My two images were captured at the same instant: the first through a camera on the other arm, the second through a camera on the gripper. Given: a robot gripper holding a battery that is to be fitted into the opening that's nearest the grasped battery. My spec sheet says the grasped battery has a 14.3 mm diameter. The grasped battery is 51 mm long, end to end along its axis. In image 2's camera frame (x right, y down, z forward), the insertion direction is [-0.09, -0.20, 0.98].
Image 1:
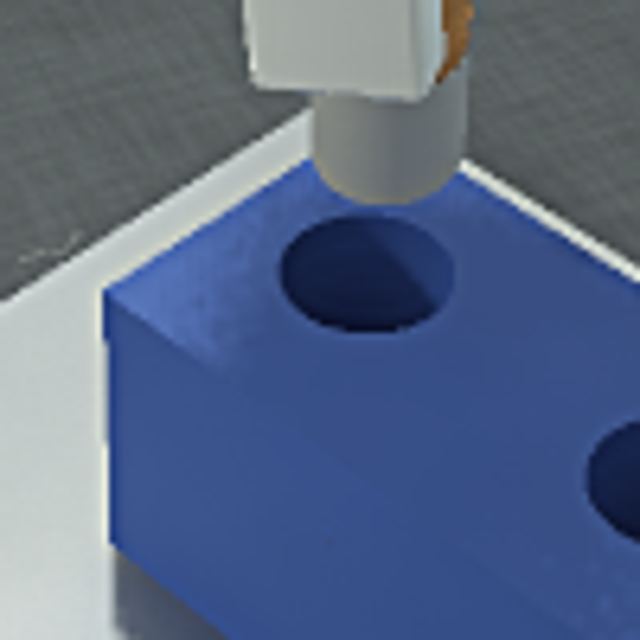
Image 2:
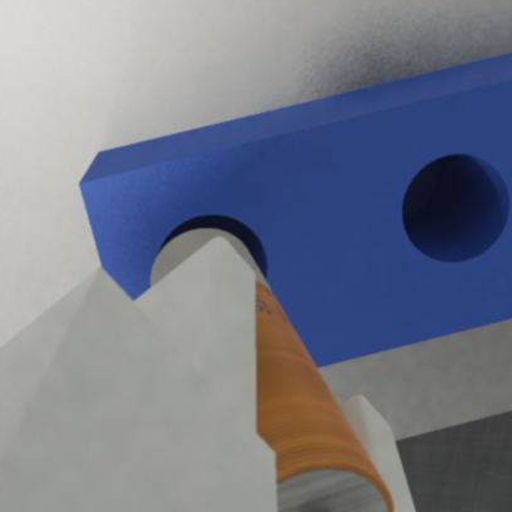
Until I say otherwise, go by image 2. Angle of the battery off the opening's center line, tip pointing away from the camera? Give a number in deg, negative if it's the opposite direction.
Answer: -10
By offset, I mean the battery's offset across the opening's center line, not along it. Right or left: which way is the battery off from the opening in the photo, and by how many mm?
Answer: Left, 1.5 mm
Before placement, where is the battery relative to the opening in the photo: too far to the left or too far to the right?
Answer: It's too far to the left.
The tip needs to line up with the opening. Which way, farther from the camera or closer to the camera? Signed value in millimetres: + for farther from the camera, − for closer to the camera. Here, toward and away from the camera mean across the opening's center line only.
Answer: 3.0
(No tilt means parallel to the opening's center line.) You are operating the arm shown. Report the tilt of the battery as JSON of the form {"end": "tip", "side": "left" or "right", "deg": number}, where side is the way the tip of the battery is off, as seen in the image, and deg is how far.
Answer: {"end": "tip", "side": "left", "deg": 6}
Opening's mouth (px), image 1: (366, 273)
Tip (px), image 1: (387, 147)
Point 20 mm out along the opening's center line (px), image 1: (380, 104)
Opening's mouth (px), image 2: (212, 269)
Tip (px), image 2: (202, 275)
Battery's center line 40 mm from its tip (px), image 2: (280, 458)
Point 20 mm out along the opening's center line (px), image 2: (220, 311)
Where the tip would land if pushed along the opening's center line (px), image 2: (198, 252)
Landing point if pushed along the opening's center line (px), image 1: (378, 251)
